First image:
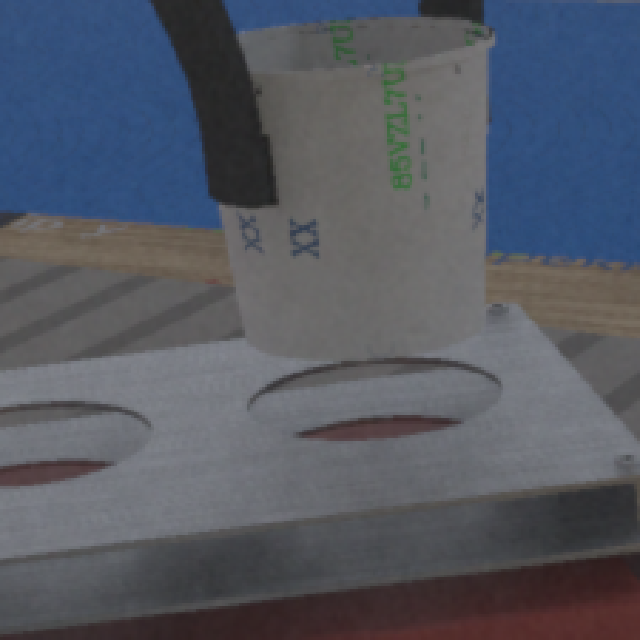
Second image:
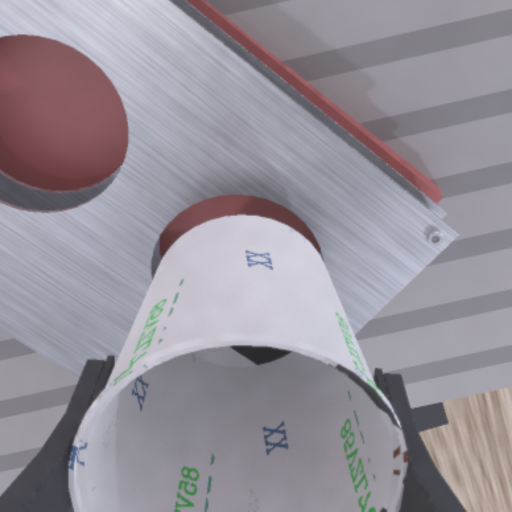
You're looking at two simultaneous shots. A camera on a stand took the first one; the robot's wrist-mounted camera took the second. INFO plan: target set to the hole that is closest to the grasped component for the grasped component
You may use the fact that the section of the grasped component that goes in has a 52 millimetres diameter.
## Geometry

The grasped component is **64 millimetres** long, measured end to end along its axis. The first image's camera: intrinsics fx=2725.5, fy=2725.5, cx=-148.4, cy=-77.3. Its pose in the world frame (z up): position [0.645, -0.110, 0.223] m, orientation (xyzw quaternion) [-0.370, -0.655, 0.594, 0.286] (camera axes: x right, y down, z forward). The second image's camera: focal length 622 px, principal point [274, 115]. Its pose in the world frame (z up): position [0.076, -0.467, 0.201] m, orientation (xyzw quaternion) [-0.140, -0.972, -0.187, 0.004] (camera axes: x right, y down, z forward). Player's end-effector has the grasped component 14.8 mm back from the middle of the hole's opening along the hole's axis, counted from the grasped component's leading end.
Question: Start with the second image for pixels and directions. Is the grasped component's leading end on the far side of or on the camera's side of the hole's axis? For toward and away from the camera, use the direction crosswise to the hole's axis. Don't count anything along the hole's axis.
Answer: Camera's side
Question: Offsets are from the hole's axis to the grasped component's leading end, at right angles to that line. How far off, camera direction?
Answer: 2.5 mm too close to the camera.
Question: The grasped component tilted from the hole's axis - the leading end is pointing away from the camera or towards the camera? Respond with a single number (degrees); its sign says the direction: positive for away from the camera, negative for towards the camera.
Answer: +1
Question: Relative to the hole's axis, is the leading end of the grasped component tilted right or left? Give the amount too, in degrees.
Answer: Left, 2 degrees
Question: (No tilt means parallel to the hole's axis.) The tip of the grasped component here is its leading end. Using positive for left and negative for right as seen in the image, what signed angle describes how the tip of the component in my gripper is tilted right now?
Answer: 2°
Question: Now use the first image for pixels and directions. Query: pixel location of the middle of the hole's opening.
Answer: [373, 397]
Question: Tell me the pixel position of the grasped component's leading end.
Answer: [363, 328]
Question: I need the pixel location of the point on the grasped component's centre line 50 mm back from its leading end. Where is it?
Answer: [342, 104]
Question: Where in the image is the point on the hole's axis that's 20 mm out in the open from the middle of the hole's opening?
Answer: [363, 309]
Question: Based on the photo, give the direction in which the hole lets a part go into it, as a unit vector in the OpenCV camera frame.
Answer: [0.14, 0.98, 0.13]
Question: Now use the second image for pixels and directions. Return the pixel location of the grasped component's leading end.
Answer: [242, 294]
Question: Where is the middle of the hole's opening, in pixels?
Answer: [237, 273]
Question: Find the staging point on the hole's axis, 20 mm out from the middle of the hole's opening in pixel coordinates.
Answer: [234, 312]
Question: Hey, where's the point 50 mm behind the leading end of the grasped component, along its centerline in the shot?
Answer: [241, 428]
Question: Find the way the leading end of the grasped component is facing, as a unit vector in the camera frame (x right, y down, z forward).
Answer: [-0.05, -0.31, 0.95]
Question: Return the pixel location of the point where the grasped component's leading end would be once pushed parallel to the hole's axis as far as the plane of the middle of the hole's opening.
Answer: [244, 266]
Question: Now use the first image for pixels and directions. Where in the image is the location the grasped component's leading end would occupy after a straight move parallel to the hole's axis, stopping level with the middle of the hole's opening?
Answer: [371, 392]
